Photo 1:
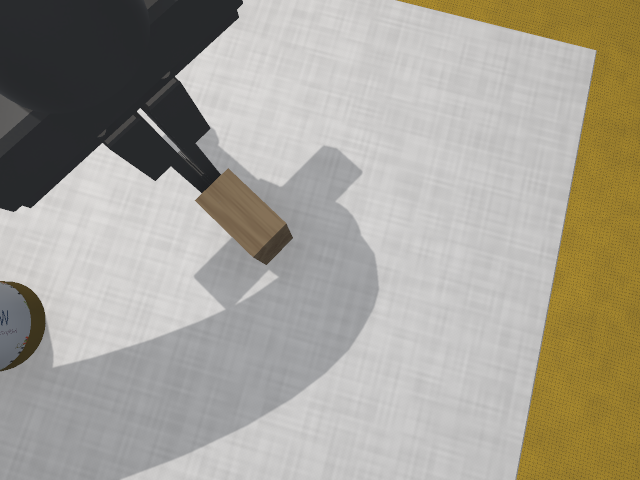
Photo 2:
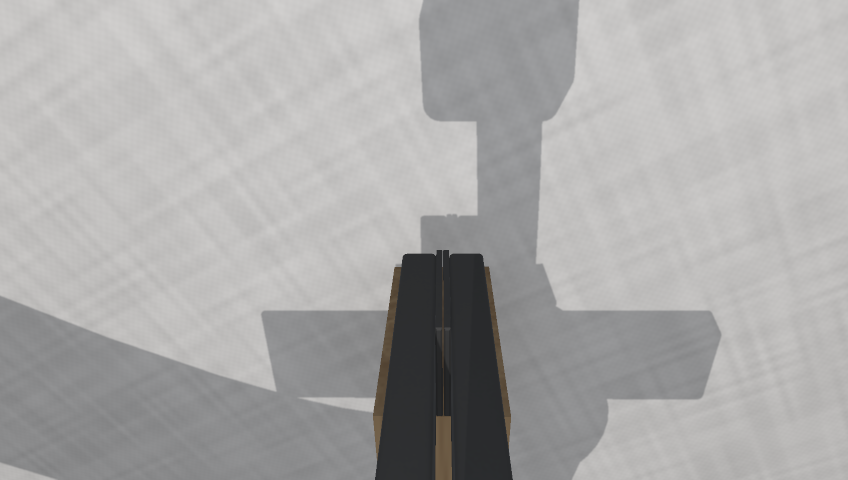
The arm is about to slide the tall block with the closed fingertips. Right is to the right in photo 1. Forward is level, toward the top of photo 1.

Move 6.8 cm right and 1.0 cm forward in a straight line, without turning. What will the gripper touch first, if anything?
The tall block
